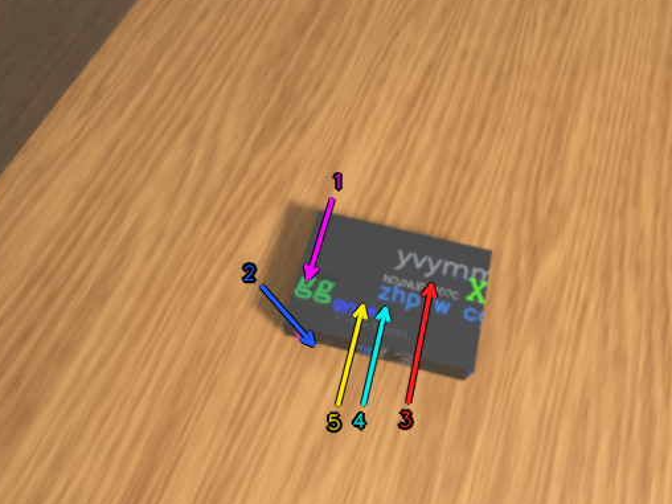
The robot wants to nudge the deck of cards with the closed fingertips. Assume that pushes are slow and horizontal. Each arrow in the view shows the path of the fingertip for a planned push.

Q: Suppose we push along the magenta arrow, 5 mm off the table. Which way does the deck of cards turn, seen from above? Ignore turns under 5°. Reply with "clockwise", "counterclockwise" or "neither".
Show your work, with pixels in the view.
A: The push goes from [332, 199] to [308, 277].
In the view, it goes mostly down.
The center of mass is at [388, 292]. Projected to the push's height, it's at [387, 296].
The push's line passes left of the center of mass.
Pushing down, left of the center of mass, turns it counterclockwise.
Answer: counterclockwise
